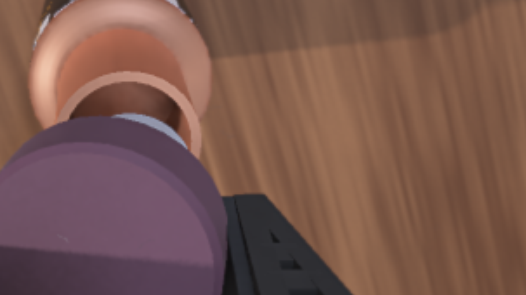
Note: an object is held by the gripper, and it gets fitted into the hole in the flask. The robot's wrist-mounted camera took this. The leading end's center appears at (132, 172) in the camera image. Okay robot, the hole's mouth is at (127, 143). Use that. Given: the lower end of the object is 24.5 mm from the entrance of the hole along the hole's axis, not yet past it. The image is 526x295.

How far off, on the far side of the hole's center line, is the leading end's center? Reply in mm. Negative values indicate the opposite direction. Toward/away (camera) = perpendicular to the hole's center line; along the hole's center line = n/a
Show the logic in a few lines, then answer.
Leading end at (132, 172), hole at (127, 143)
Gap along the axis ≈ 24.5 mm
Pushed straight in, it lands at (126, 122)
Its miss has a component of 21.3 px closer to the camera
Scale that way ≈ 5.3 px/mm
Offset = 21.3 / 5.3 = 4.0 mm
So: -4.0
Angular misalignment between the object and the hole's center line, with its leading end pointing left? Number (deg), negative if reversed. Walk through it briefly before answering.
Leading end at (132, 172)
30 mm back along its center line: (94, 259)
If it were straight, that would be at (142, 263)
The difference has a component of 47.3 px left
At about 8.15 px/mm, that's 47.3 / 8.15 = 5.8 mm
Its tail end leans asin(5.8 / 30) = 11° that way, so its leading end points right
So: -11
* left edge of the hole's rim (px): (63, 150)
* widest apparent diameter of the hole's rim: 128 px
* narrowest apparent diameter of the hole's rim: 120 px
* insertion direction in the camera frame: [0.00, -0.37, 0.93]
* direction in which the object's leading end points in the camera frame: [0.20, -0.36, 0.91]
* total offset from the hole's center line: 4.0 mm
